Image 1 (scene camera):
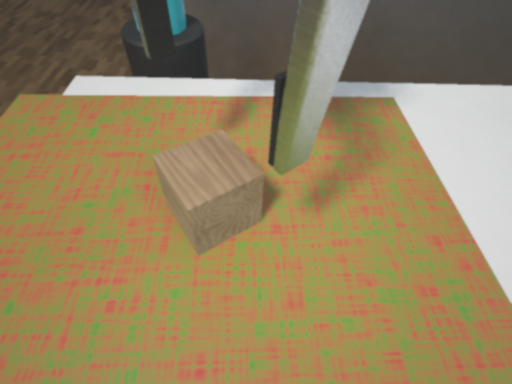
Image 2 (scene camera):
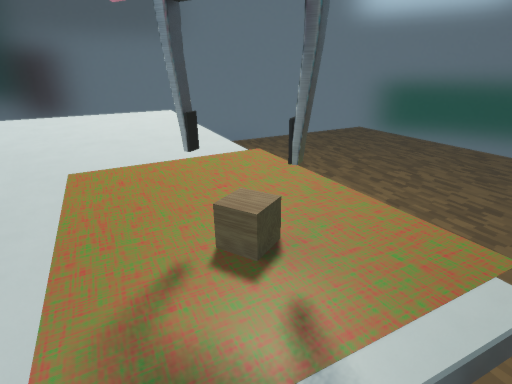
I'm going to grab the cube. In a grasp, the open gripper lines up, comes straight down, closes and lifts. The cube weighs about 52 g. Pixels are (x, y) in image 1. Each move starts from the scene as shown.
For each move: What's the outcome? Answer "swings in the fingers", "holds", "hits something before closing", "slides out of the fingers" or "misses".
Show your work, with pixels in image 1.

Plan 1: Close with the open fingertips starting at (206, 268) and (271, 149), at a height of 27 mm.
Way in: clear.
The fingers overlap it by 17 mm from their tips.
They meet a corner or a slope.
That's too steep for friction to hold.
Answer: slides out of the fingers

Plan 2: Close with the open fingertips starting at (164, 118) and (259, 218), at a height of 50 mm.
Way in: clear.
Between the pads: nothing. They close 6 mm short of it.
Answer: misses

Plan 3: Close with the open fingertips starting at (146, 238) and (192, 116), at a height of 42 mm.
Way in: clear.
The fingers overlap it by 3 mm from their tips.
They meet a corner or a slope.
That's too steep for friction to hold.
Answer: slides out of the fingers
